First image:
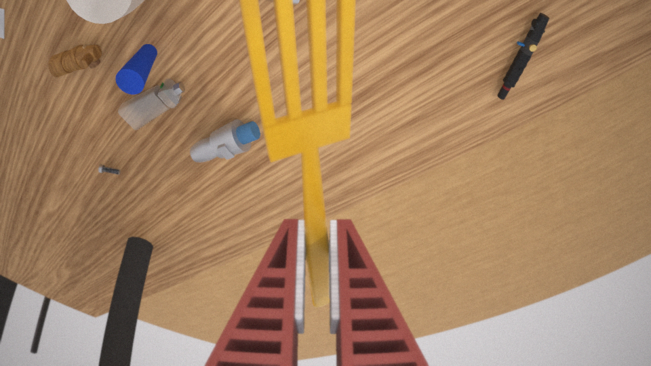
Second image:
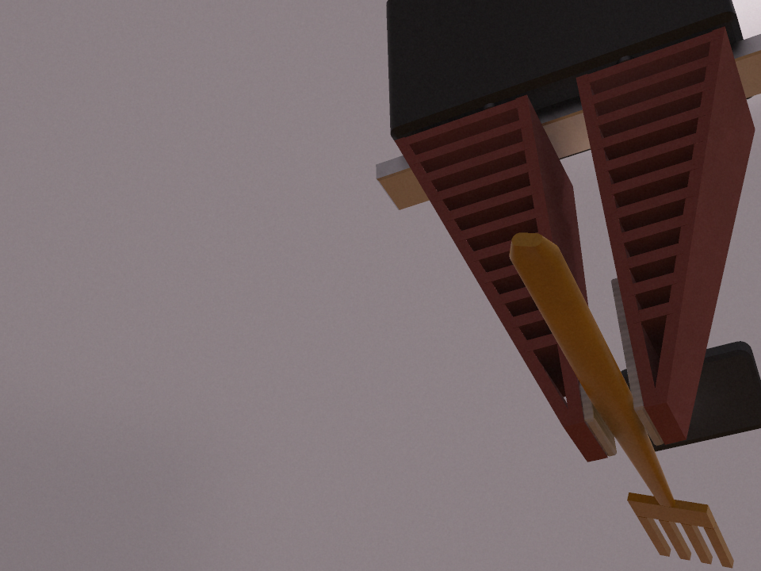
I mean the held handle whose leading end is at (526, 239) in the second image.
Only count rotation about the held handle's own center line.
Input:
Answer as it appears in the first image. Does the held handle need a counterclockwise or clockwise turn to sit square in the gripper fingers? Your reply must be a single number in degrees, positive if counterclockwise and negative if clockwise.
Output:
-21
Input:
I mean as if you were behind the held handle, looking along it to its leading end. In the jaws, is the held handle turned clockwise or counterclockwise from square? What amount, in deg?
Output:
counterclockwise, 21 degrees
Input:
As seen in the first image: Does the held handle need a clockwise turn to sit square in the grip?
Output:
yes
